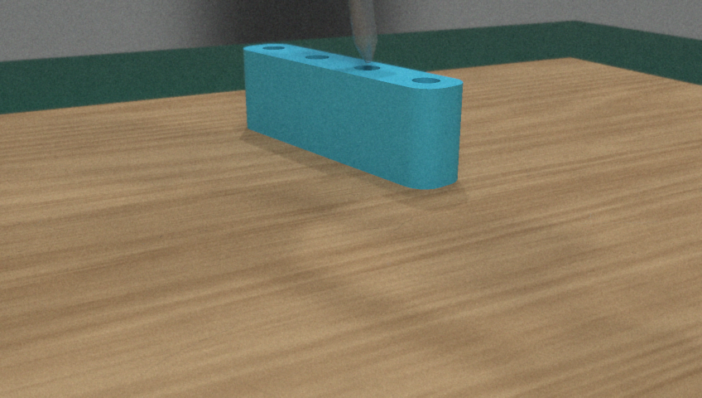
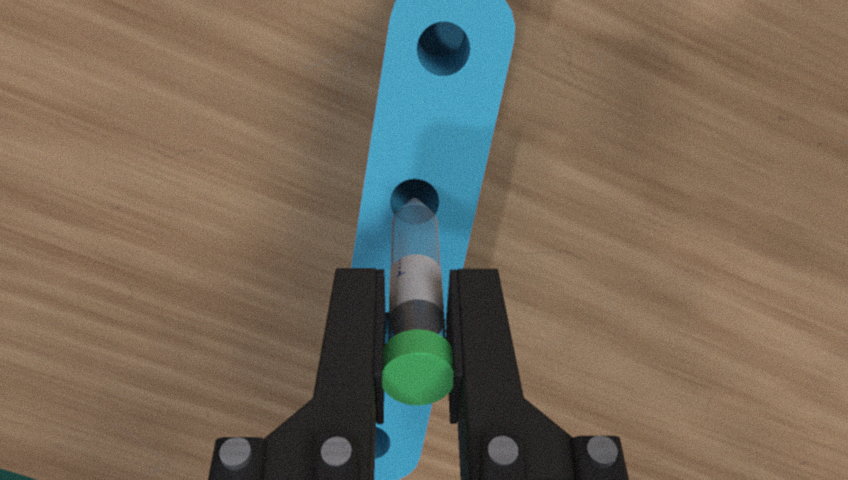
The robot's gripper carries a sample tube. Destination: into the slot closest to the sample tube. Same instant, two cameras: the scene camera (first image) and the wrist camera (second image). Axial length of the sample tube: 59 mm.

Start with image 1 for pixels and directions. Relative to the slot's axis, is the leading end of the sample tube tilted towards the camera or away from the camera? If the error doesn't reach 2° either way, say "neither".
Towards
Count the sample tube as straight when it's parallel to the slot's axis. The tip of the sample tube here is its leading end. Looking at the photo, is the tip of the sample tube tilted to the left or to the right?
To the right.
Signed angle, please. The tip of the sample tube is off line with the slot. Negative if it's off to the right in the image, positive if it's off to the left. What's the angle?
-8.8°
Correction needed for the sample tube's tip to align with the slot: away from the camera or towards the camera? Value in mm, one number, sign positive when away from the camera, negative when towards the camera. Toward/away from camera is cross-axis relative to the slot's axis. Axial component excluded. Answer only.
+0.4
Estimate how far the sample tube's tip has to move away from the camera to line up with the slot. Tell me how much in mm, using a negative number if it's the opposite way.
+0.4
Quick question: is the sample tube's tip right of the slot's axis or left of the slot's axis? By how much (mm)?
Right, 0.6 mm
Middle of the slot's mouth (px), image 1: (367, 67)
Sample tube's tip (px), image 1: (368, 62)
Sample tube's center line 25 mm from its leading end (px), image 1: (360, 6)
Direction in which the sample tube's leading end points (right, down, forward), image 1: [0.15, 0.96, 0.25]
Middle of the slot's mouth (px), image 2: (414, 202)
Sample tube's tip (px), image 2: (414, 202)
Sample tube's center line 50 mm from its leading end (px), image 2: (417, 344)
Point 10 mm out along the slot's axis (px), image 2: (414, 217)
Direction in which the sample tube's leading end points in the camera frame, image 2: [-0.02, -0.56, 0.83]
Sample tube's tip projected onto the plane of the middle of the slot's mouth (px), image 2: (414, 199)
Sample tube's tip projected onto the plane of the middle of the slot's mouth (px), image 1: (368, 68)
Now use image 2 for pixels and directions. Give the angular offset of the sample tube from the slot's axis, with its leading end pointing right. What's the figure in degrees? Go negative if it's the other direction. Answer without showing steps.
-1.0
